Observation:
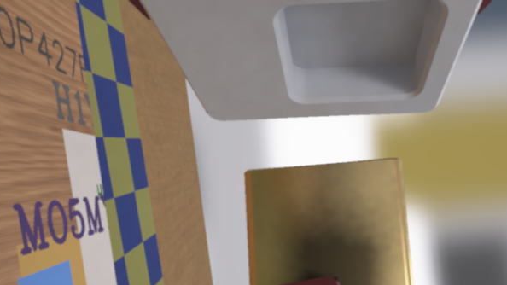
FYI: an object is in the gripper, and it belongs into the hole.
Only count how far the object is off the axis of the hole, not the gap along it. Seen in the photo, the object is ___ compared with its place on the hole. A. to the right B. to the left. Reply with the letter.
B
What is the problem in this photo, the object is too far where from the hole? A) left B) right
A
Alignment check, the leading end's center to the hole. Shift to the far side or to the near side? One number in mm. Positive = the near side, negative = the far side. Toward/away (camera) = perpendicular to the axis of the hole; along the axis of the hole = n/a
-0.5
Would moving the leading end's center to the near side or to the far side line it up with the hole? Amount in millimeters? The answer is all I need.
Far side, 0.5 mm
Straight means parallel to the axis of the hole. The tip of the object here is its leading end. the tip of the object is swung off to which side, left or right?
left
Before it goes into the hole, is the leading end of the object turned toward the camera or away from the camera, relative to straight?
toward
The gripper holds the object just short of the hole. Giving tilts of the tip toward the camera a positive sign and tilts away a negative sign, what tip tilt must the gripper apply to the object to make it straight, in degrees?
-7°
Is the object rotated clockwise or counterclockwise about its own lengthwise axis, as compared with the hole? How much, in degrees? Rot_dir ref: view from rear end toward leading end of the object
0 deg
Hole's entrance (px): (357, 60)
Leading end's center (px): (324, 182)
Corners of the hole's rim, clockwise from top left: (275, 10), (447, 1), (416, 97), (294, 102)
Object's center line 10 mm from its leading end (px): (329, 240)
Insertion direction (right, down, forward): [-0.02, -0.97, 0.25]
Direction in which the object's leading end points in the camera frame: [-0.07, -0.99, 0.13]
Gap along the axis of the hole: 23.8 mm
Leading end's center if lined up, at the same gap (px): (363, 181)
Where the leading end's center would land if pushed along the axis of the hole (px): (321, 60)
